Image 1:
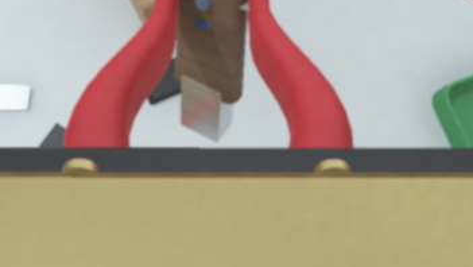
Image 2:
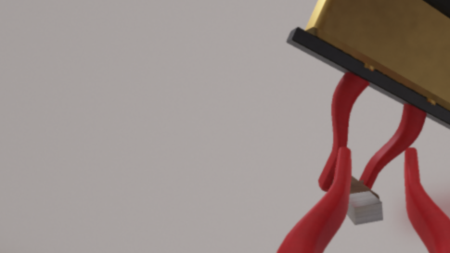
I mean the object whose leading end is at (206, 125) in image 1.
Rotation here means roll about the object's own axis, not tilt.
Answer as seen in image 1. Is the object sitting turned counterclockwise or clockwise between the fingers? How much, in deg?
clockwise, 30°
